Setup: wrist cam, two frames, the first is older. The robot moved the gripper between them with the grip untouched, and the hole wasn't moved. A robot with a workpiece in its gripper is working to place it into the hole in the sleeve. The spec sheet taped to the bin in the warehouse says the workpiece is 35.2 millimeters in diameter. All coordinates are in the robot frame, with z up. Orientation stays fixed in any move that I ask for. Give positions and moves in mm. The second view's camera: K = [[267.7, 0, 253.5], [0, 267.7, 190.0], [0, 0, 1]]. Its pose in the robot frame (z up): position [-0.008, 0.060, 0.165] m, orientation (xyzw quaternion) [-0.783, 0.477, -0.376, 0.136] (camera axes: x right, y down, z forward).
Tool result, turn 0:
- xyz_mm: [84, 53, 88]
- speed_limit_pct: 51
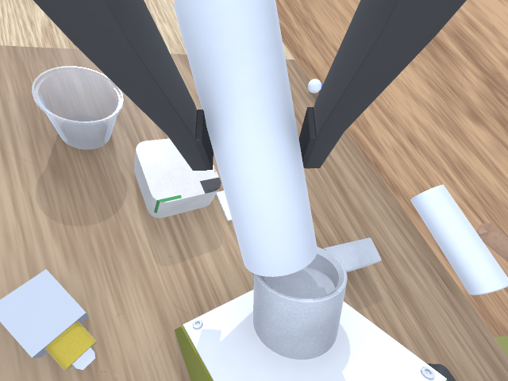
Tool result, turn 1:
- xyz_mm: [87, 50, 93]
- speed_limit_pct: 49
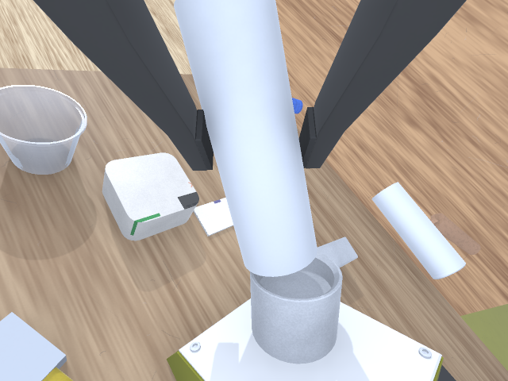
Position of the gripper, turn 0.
[84, 53, 88]

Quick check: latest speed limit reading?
49%

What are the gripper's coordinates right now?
[87, 50, 93]

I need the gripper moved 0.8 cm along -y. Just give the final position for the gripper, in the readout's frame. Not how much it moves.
[87, 42, 93]

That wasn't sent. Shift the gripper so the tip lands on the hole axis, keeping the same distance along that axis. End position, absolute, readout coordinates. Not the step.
[85, 44, 98]
